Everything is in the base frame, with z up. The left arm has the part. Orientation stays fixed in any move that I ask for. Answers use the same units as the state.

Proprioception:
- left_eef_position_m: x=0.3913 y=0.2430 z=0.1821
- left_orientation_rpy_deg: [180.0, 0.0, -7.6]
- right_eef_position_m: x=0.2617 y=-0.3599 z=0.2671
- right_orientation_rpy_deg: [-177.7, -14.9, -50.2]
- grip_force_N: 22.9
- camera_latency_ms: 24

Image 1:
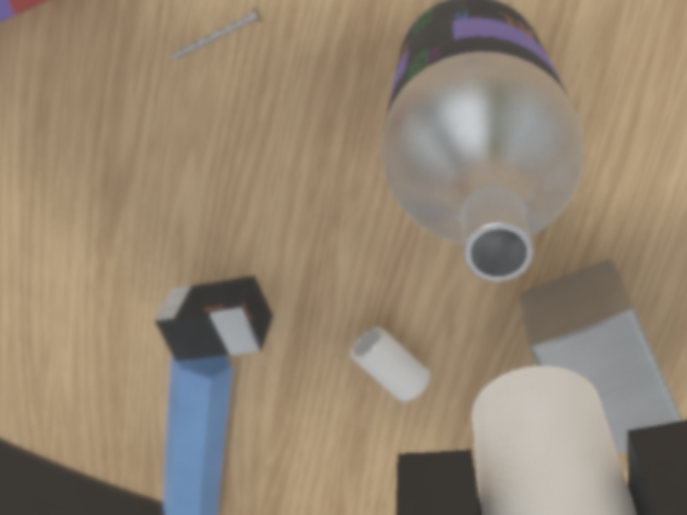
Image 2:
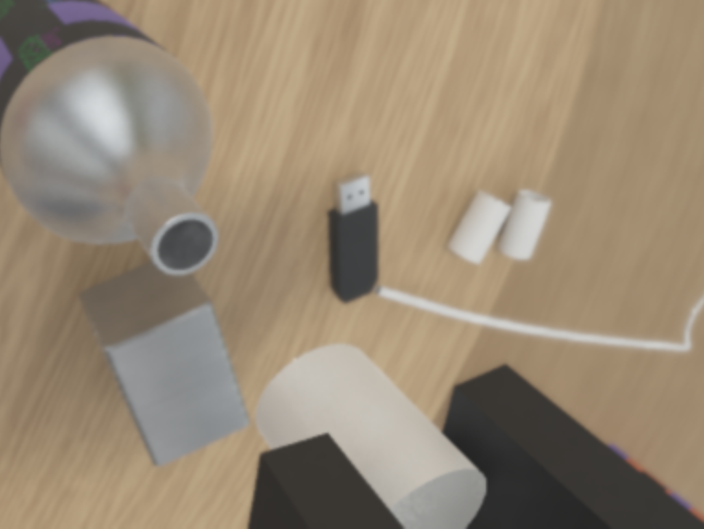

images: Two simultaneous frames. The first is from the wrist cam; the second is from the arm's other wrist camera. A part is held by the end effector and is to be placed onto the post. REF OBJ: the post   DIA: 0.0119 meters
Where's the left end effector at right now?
x=0.3913 y=0.2430 z=0.1821
